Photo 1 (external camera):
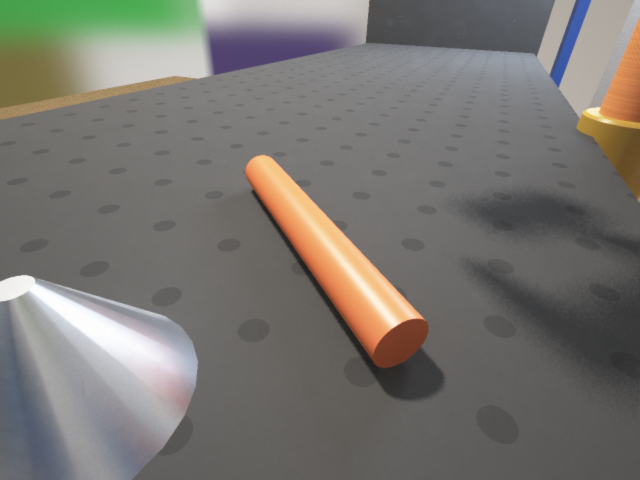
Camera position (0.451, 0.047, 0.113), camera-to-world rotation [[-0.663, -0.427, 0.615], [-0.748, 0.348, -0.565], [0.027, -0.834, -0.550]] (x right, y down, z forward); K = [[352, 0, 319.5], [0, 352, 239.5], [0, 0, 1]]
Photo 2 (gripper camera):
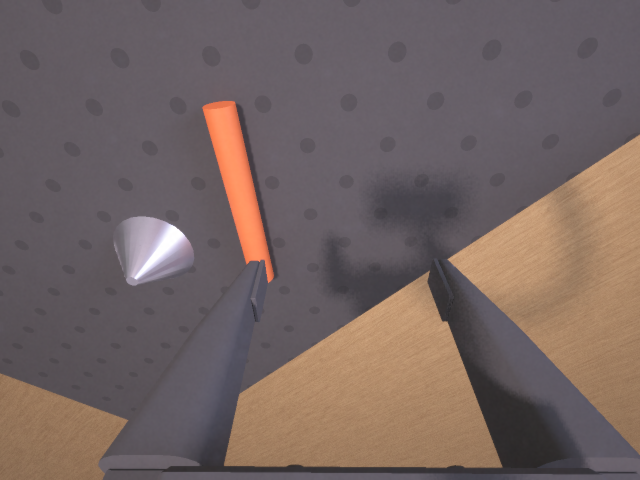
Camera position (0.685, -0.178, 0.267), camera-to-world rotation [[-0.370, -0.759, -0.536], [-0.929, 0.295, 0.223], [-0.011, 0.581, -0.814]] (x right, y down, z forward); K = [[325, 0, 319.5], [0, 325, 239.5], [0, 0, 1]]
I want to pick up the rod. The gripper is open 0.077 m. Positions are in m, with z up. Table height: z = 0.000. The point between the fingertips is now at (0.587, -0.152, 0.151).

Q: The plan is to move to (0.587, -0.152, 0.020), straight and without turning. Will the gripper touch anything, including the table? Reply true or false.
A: false

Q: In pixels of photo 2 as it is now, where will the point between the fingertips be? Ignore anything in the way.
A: (338, 163)
